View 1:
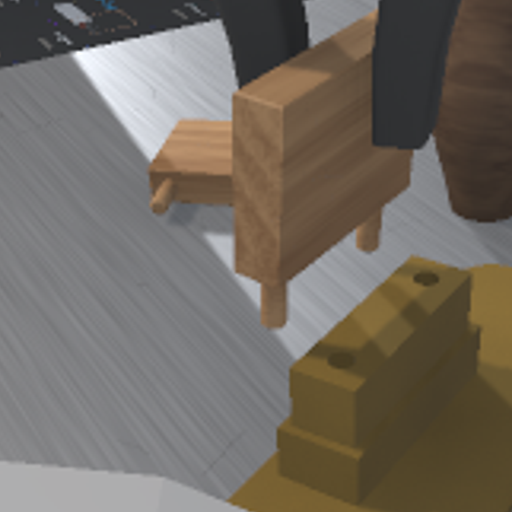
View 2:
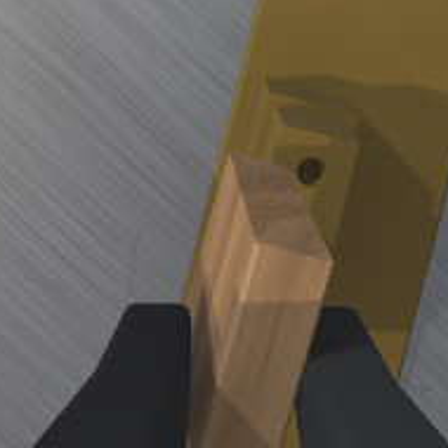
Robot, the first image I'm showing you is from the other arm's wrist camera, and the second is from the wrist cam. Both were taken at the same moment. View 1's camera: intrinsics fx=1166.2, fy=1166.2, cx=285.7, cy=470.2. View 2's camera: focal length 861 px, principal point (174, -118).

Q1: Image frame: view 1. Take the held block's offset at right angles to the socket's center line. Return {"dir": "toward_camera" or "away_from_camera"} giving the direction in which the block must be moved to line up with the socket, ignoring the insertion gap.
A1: {"dir": "toward_camera"}
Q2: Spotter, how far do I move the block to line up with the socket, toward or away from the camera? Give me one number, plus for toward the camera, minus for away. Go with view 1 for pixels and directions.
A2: +5 mm
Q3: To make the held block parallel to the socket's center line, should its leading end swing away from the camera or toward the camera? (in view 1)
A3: toward
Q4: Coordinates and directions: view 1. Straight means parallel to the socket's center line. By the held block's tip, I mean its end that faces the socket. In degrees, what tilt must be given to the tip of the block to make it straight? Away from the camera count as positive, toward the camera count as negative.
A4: -2°
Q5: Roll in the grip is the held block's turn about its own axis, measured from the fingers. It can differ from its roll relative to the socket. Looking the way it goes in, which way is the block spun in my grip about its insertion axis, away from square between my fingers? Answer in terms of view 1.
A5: Clockwise
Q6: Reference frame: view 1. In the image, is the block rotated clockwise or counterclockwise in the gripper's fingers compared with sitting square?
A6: clockwise
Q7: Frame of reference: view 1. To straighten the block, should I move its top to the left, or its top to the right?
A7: Top to the left
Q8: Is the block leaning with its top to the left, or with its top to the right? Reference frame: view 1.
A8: Top to the right
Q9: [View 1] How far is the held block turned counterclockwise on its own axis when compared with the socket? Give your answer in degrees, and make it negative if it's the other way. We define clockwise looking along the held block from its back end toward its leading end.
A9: -1
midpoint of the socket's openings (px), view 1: (385, 317)
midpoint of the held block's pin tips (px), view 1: (322, 284)
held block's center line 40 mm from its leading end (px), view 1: (334, 83)
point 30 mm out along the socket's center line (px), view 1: (389, 170)
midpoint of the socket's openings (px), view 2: (288, 262)
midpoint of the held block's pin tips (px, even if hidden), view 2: (212, 260)
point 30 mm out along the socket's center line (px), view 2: (308, 357)
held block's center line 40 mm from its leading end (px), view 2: (239, 407)
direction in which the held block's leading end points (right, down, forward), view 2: [-0.04, -0.02, 1.00]
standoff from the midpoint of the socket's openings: 4 mm
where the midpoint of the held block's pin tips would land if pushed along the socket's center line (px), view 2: (212, 250)
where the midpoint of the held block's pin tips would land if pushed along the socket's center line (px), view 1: (322, 302)
